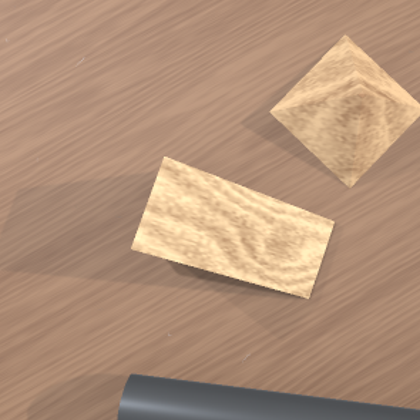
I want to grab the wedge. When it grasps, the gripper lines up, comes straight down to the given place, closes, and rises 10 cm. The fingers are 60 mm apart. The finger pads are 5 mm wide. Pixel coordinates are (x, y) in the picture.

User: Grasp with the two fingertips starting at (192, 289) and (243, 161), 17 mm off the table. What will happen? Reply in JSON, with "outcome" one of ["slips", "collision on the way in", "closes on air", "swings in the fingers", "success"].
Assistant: {"outcome": "success"}
